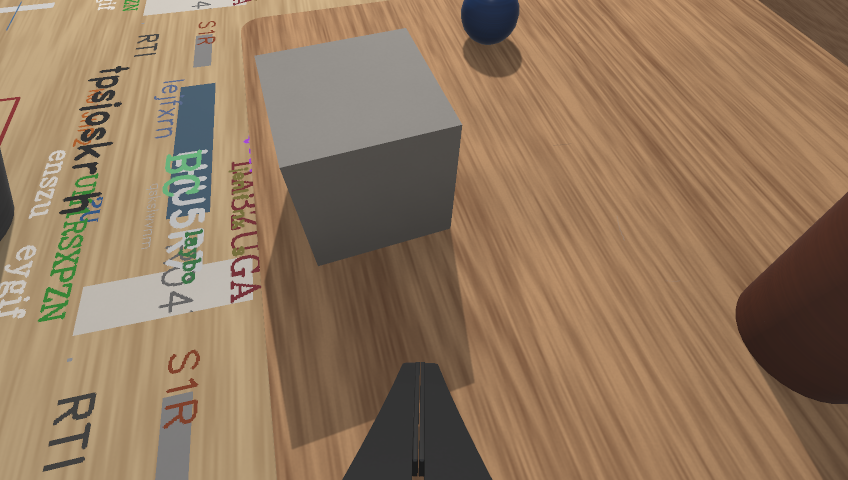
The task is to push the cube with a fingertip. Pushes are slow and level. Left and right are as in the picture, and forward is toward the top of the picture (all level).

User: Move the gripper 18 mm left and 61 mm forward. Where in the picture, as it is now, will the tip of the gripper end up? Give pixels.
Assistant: (373, 203)

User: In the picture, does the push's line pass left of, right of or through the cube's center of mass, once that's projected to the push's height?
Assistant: Through it

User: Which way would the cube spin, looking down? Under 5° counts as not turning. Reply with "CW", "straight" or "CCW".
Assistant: straight

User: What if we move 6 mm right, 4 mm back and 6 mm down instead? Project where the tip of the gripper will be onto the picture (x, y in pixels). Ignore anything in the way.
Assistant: (439, 387)

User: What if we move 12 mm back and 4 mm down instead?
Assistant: (419, 414)

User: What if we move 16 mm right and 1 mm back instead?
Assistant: (475, 372)
